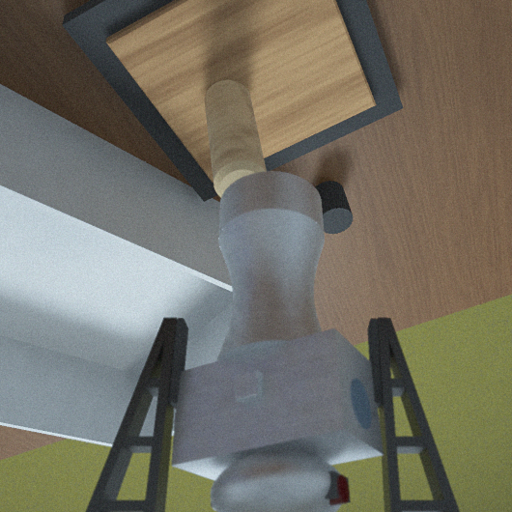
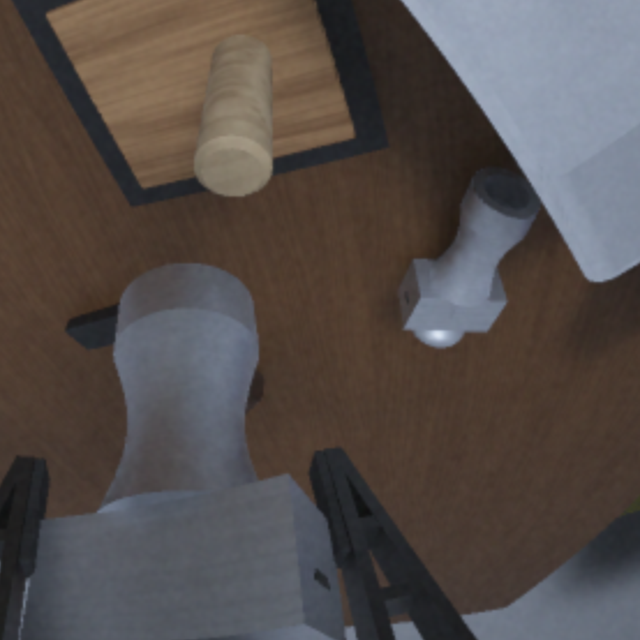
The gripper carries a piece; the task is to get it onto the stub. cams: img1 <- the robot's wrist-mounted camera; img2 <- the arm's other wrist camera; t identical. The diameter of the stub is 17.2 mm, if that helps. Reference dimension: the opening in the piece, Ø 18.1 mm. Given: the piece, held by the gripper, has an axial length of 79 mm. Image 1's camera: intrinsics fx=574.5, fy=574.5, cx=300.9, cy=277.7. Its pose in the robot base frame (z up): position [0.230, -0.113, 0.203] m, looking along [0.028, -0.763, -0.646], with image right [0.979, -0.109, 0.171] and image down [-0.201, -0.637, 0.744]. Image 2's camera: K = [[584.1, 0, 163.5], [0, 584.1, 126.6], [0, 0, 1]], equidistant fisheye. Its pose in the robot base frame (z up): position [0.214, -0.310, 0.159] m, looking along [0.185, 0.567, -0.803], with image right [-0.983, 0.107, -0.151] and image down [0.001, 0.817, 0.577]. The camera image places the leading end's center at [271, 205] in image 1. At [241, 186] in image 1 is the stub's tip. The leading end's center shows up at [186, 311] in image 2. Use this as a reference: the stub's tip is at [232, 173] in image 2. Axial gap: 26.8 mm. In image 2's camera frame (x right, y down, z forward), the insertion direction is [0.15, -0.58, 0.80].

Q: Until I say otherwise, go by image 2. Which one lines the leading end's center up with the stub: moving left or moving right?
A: Right
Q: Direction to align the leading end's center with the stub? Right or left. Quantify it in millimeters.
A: 5.7 mm right
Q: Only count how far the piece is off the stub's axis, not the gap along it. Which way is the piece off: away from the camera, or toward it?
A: away
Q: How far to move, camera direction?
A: 15.0 mm toward the camera.
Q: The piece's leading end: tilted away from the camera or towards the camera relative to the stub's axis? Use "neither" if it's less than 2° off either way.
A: Away
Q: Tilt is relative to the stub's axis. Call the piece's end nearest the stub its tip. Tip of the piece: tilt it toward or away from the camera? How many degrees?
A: Toward, 8°
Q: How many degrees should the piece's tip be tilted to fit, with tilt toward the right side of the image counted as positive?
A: 7°
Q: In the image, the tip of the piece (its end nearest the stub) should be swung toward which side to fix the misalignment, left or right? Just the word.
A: right
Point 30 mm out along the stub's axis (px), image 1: [252, 255]
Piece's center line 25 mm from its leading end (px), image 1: [273, 285]
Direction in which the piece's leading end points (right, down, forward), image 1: [-0.05, -0.84, 0.54]
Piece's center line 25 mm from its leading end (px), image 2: [186, 414]
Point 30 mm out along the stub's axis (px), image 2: [221, 281]
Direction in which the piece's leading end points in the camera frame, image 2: [0.03, -0.46, 0.89]
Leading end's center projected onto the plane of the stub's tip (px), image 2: [200, 219]
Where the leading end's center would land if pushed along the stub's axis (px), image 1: [258, 145]
